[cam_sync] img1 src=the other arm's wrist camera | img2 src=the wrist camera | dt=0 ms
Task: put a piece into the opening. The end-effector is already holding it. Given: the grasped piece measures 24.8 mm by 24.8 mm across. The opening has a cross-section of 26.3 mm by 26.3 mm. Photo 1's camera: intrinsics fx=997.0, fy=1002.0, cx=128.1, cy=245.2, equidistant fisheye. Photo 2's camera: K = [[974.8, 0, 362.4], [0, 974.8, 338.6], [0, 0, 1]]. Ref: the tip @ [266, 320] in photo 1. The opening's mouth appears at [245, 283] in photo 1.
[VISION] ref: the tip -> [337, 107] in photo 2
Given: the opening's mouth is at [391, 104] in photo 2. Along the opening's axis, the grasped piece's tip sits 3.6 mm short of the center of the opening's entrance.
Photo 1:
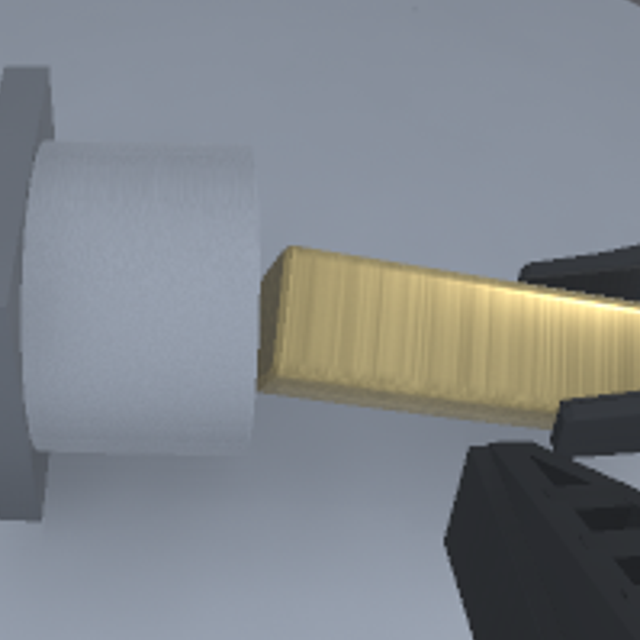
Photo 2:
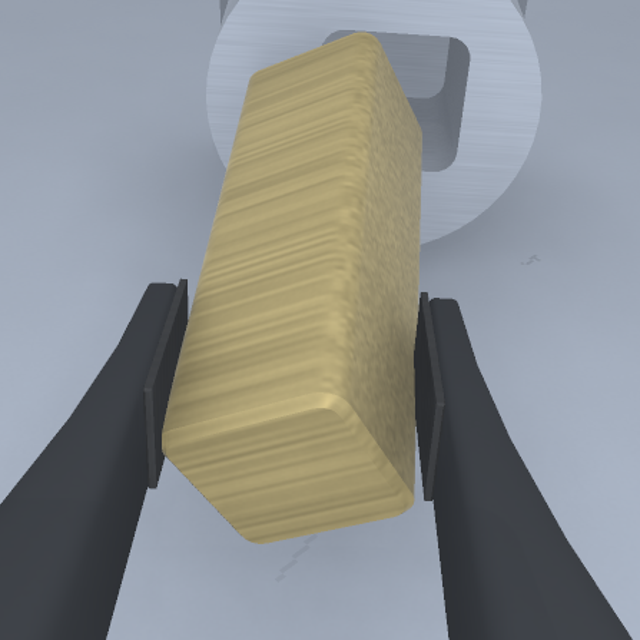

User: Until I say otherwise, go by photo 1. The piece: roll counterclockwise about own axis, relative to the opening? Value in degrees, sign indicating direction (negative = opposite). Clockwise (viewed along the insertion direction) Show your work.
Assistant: Across its tip, its midline runs from [260, 377] to [272, 264]
Matched to the opening, that would run from [266, 365] to [266, 277]
So it's rolled about 28° counterclockwise
So: +28

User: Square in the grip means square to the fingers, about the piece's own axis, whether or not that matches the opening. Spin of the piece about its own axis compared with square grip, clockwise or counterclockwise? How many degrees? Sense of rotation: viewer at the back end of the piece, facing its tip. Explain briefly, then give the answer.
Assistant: Across its tip, its midline runs from [260, 377] to [272, 264]
Square in the fingers, that would run from [266, 365] to [266, 277]
So it's rolled about 28° counterclockwise
So: Counterclockwise, 28 deg

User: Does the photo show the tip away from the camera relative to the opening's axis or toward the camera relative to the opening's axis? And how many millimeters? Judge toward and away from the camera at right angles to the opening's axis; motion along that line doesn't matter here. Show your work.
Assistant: Photo 1: tip at [266, 320], opening at [245, 283]
Photo 2: tip at [337, 107], opening at [391, 104]
Let g be the gap along the axis, d the offset away from photo 1's camera, and s the offset downward in photo 1
s ≈ 6.9 mm
In photo 1 it looks 4.1 mm out along the axis: 1.0 g - 0.08 d = 4.1
In photo 2 it looks -0.2 mm out along the axis: 0.41 g + 0.75 d + 0.51 s = -0.2
Solving: g = 3.5 mm, d = -6.9 mm
So: Toward, 6.9 mm

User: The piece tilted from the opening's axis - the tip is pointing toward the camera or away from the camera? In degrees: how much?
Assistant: Toward, 4 deg

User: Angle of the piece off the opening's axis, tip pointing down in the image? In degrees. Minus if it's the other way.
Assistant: -8

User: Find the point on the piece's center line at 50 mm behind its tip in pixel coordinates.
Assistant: [505, 355]

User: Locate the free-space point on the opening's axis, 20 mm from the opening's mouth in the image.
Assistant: [345, 285]

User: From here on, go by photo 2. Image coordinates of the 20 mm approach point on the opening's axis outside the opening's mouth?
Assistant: [394, 155]

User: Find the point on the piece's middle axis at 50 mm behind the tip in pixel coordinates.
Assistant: [311, 301]

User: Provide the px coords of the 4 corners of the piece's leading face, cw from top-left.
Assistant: [251, 76], [369, 31], [419, 136], [309, 174]

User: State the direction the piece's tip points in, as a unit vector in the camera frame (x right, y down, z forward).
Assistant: [0.05, -0.72, 0.69]

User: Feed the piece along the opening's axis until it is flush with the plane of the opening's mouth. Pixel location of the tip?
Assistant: [337, 98]

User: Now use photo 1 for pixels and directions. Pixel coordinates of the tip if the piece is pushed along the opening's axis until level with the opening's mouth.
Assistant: [247, 319]
